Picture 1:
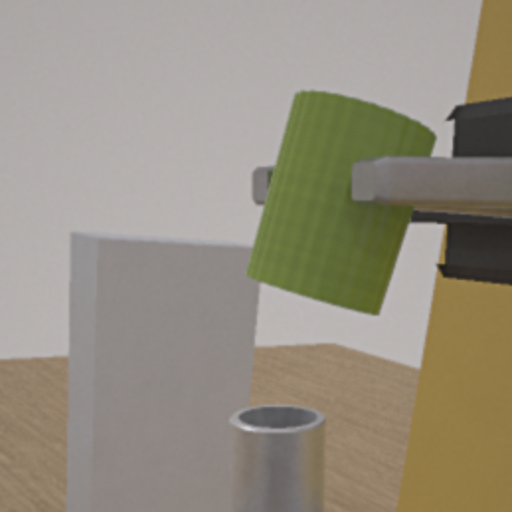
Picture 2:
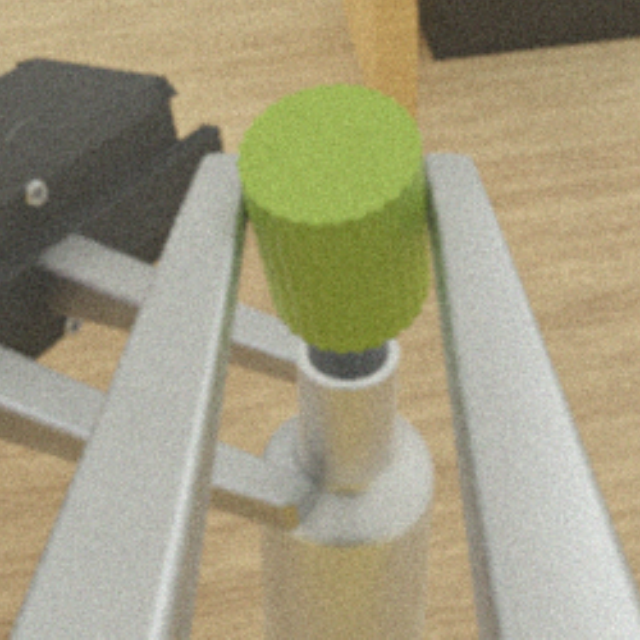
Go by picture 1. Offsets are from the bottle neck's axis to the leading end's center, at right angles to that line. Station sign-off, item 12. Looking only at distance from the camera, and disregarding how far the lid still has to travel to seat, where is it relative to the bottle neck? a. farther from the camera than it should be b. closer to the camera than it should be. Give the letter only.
a

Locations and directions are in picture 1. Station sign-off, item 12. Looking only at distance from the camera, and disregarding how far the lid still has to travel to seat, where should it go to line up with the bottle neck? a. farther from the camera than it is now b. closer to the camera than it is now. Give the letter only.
b

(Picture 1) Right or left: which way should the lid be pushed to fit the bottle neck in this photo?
It should be pushed to the left.

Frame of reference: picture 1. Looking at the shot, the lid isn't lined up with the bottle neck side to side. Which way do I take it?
Left

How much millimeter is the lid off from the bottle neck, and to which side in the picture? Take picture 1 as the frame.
4.9 mm to the right

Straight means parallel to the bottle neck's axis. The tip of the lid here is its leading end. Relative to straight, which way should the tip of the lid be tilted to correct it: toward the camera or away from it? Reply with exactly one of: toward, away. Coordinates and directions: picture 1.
away

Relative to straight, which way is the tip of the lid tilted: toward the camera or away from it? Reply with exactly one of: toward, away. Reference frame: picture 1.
toward

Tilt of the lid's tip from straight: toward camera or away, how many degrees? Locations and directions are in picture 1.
Toward, 3°

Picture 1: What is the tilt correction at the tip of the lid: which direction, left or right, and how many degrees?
Right, 16°

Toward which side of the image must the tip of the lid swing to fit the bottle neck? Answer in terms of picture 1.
Right

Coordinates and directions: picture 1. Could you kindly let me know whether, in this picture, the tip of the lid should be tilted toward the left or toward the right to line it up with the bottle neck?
The tip should be tilted toward the right.
